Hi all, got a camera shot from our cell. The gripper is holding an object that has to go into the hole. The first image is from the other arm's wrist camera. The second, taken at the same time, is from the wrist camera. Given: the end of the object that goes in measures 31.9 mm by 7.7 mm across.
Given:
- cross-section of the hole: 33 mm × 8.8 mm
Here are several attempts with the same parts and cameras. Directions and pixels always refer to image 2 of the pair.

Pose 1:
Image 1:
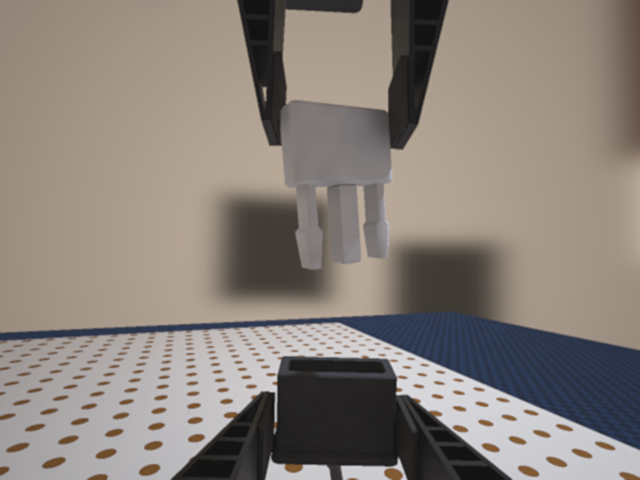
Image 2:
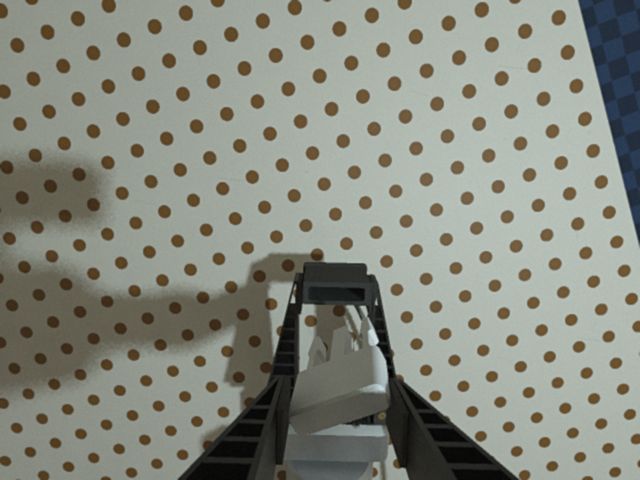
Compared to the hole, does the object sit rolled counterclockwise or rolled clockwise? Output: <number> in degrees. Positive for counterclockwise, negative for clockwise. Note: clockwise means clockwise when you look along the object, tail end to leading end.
28
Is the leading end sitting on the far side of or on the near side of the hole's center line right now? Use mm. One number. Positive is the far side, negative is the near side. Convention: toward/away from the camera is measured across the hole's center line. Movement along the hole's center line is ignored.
3.4
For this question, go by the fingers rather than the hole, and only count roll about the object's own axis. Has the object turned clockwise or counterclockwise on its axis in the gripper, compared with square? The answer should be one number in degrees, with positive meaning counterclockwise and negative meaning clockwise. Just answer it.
28
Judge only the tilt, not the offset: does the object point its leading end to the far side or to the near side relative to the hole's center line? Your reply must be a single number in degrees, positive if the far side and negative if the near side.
1
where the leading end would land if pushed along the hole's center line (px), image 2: (339, 299)
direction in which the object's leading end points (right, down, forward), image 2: [0.11, -0.28, 0.96]

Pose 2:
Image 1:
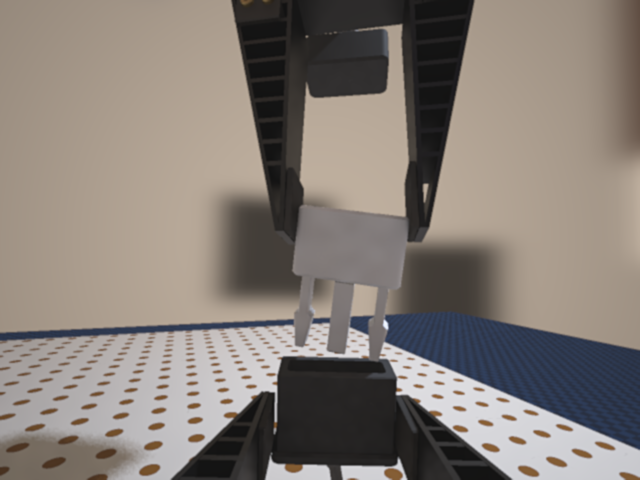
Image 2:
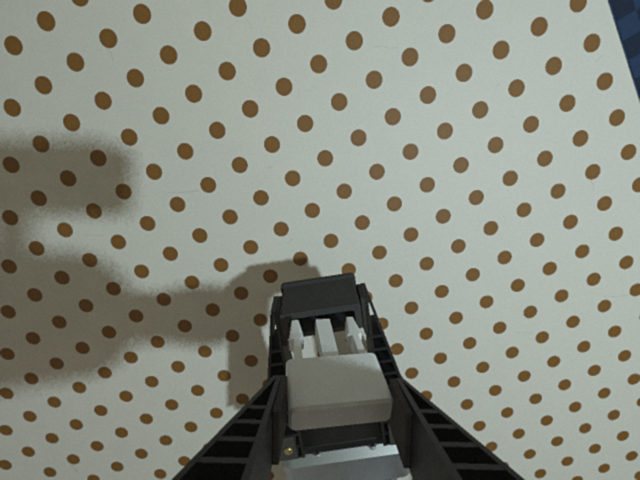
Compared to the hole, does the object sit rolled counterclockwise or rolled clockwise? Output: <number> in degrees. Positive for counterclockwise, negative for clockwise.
-10
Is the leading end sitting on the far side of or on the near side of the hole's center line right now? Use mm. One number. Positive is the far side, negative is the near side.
-2.1
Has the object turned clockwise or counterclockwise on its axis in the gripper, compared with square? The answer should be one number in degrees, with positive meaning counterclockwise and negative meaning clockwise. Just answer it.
0
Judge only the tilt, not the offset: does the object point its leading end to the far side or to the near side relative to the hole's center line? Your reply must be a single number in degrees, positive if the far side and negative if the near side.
-1
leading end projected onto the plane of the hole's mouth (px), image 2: (321, 318)
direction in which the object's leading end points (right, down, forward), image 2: [-0.13, -0.40, 0.91]

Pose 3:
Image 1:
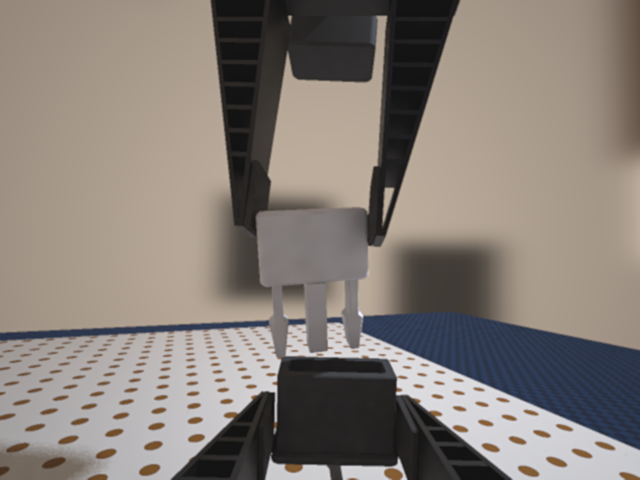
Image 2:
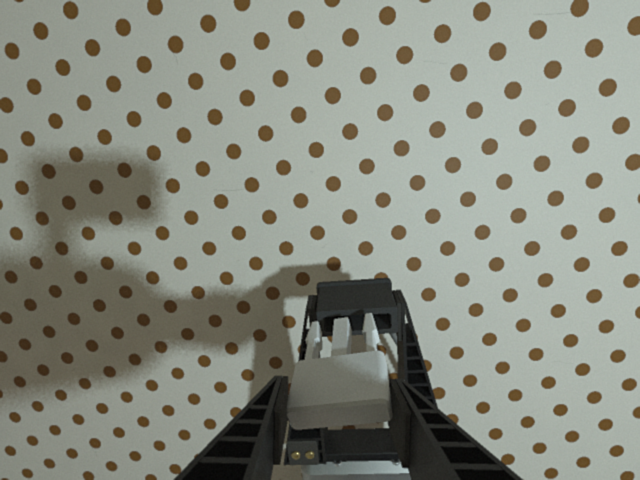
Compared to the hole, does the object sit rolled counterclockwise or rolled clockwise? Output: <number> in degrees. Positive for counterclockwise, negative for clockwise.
9
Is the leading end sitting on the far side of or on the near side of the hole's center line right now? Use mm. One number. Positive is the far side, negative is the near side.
-3.0
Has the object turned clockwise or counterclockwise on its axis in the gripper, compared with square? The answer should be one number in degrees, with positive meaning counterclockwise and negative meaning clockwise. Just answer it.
16
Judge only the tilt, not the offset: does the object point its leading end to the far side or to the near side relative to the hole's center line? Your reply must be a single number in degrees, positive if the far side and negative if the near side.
-5
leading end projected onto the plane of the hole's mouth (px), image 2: (342, 318)
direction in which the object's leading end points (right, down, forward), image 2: [0.10, -0.41, 0.91]

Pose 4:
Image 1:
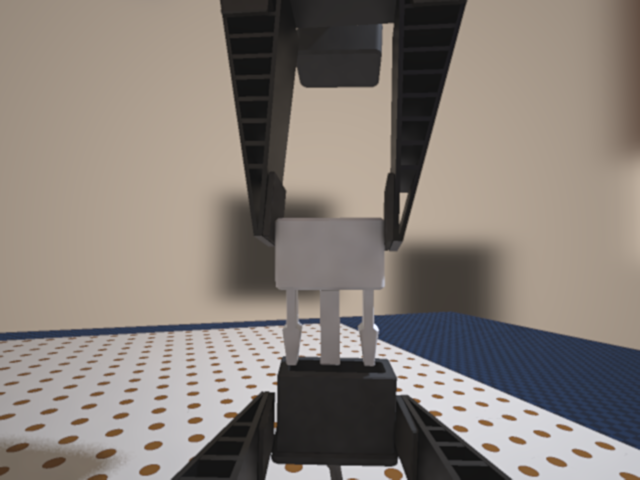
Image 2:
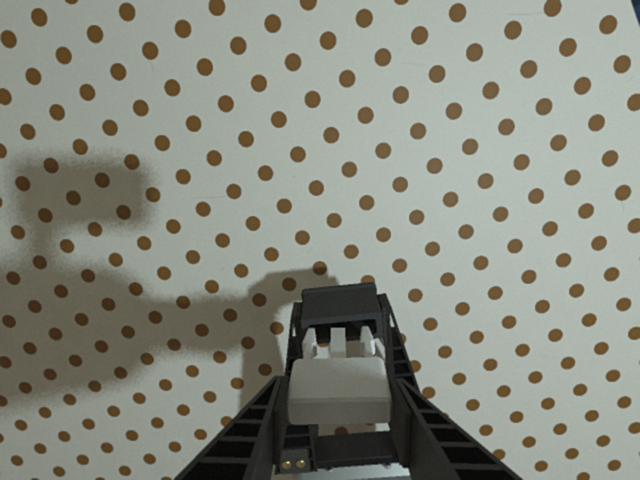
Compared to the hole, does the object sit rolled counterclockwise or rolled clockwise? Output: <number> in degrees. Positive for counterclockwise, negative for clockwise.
-3
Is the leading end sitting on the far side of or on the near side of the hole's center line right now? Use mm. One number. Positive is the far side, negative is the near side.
1.1
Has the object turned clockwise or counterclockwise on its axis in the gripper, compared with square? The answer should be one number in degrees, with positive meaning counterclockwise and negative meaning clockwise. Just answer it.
5
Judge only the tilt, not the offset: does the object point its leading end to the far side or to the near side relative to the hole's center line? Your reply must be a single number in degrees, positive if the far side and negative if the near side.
4
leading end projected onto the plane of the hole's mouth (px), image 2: (338, 331)
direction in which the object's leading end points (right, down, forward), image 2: [0.05, -0.27, 0.96]

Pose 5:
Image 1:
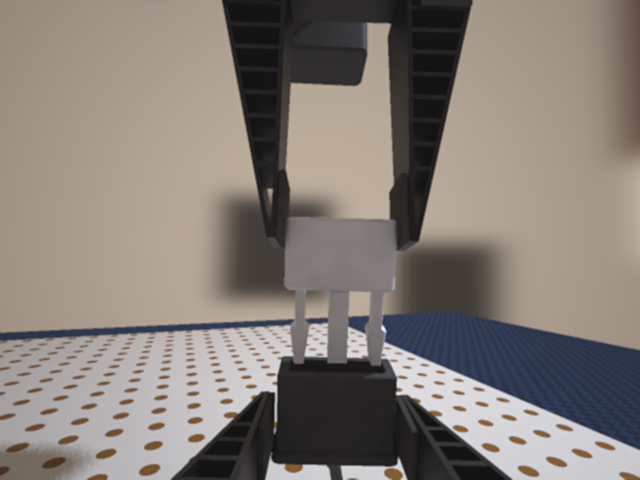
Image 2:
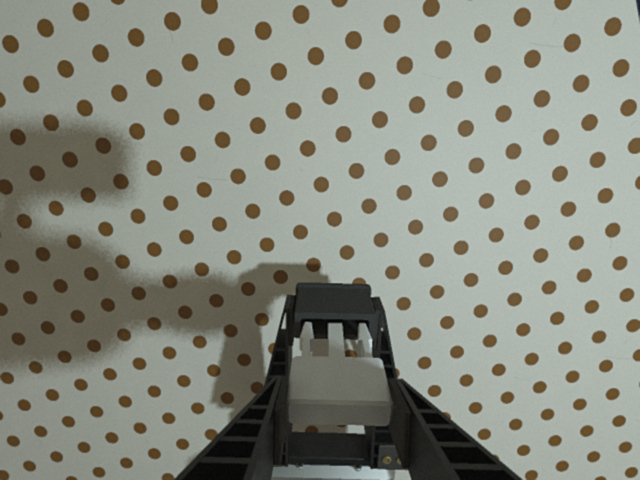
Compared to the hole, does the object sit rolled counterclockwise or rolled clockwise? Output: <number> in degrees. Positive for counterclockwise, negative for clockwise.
0
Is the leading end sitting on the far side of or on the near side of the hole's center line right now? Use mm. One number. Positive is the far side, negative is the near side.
0.0
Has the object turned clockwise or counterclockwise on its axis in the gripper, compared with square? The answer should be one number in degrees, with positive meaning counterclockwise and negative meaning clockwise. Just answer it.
0
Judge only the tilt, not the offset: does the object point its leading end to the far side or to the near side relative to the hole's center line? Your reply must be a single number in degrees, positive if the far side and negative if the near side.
0
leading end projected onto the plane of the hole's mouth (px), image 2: (334, 326)
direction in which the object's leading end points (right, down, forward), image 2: [0.01, -0.33, 0.94]

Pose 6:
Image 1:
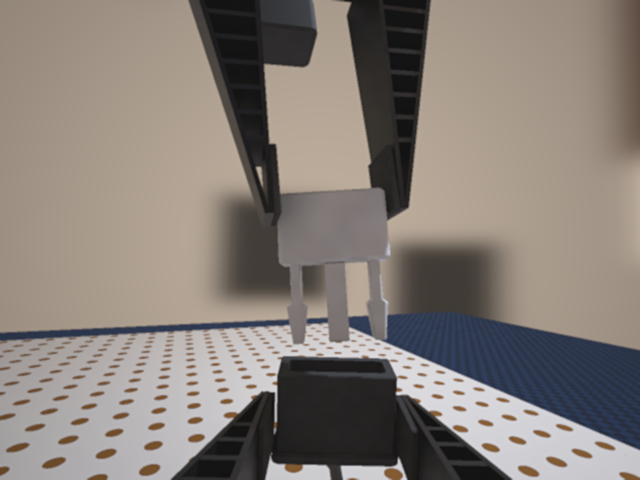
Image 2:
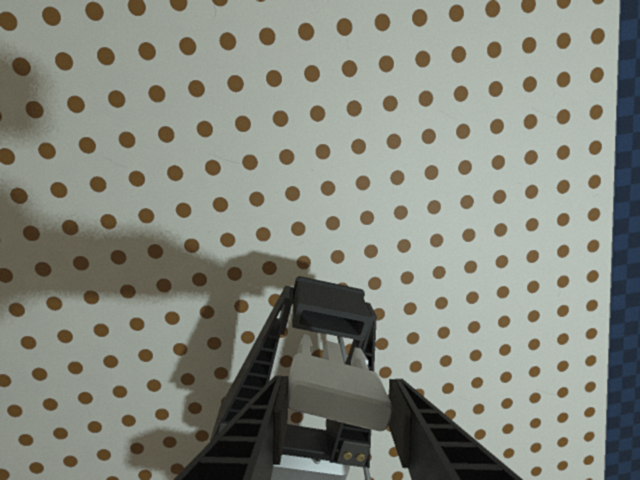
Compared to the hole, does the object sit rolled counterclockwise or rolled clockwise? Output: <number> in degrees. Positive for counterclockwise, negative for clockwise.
-2
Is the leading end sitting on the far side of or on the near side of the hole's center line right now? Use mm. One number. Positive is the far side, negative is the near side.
6.5
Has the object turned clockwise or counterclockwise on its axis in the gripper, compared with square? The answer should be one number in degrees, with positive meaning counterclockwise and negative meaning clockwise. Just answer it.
-14
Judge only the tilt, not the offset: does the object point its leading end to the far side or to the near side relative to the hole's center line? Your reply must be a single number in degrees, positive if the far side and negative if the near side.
14
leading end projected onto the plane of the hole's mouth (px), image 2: (328, 334)
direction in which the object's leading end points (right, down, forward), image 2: [-0.03, -0.07, 1.00]
